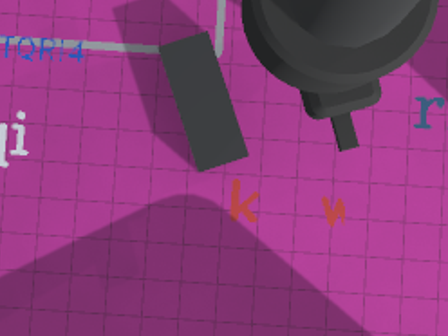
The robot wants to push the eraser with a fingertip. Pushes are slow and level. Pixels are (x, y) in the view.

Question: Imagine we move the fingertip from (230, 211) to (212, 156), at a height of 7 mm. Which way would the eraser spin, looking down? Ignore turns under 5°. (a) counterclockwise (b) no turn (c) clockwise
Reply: b
